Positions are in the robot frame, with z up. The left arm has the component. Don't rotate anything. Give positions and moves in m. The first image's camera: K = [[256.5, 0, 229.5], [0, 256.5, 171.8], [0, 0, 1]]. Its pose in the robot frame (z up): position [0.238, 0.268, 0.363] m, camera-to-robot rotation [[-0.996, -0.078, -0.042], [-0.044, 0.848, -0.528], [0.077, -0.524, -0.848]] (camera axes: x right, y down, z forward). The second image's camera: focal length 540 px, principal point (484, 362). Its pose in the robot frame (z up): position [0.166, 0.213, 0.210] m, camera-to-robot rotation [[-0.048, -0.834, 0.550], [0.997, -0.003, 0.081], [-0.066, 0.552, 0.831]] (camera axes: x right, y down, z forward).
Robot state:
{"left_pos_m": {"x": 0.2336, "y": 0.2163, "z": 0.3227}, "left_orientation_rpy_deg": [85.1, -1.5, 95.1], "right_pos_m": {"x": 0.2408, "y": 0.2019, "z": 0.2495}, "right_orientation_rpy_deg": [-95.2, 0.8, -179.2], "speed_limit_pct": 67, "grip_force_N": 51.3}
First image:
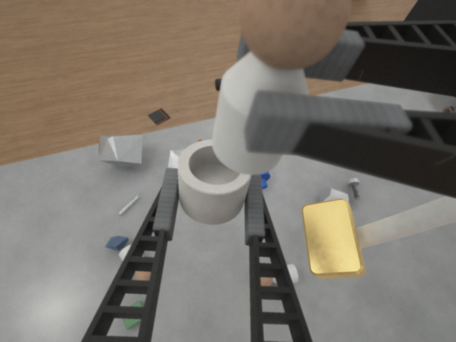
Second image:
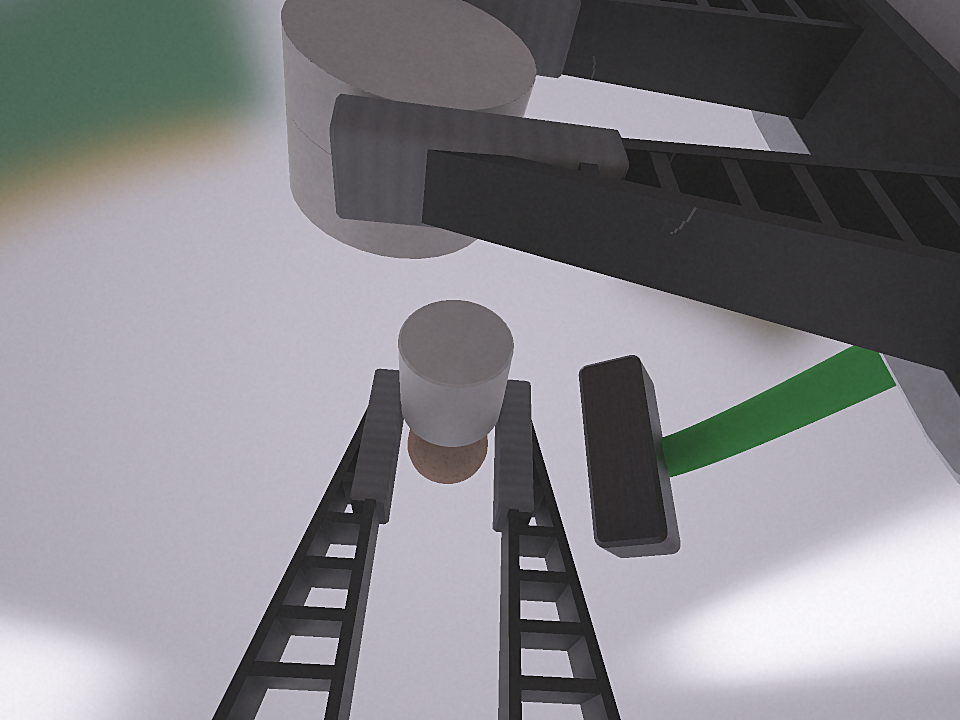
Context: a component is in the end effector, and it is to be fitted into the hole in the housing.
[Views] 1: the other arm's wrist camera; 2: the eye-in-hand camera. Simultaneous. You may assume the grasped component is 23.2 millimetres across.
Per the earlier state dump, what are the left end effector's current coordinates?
{"x": 0.2336, "y": 0.2163, "z": 0.3227}

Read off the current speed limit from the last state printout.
67%

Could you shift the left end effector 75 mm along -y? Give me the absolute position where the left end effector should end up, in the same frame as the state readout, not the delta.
{"x": 0.2336, "y": 0.1413, "z": 0.3227}

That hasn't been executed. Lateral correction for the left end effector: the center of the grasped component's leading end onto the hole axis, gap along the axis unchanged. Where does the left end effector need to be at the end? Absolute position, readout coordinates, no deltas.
{"x": 0.2429, "y": 0.2012, "z": 0.3203}
